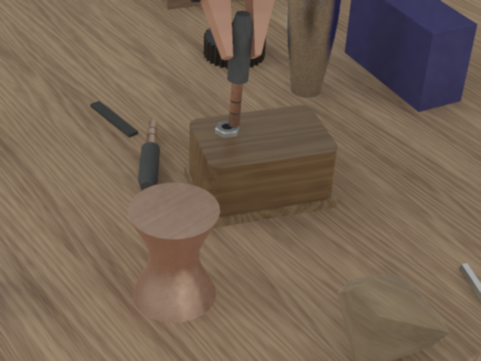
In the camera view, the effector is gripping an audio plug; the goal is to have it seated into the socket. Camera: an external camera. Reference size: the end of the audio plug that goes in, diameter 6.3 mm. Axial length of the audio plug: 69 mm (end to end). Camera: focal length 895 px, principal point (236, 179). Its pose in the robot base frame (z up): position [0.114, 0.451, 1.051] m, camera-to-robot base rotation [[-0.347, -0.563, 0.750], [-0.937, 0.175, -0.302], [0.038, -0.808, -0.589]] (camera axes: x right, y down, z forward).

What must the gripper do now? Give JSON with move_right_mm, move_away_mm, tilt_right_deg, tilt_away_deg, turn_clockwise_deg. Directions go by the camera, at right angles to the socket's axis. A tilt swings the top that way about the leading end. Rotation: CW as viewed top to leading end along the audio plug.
{"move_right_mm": -3.7, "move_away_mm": -1.0, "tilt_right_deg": -2, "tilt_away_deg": 0, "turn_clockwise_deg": 0}
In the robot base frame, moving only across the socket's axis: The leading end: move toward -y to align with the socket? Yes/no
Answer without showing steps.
no
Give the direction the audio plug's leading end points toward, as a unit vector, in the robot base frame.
[0.01, 0.03, -1.00]
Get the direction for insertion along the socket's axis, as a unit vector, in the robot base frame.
[0.00, 0.00, -1.00]
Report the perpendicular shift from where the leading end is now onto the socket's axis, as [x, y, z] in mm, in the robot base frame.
[0.4, 3.8, 0.0]
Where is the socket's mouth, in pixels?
(227, 126)
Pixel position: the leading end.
(233, 125)
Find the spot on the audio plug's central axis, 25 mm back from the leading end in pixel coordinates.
(237, 87)
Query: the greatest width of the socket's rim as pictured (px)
12 px
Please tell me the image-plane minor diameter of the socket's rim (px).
6 px
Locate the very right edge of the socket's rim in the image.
(233, 126)
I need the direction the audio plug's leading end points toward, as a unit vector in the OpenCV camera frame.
[-0.07, 0.81, 0.58]
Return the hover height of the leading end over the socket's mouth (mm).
0 mm
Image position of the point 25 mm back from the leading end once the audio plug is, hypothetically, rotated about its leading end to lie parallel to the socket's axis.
(235, 87)
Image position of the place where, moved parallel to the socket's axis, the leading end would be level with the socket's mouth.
(233, 126)
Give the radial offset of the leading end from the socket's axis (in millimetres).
4 mm
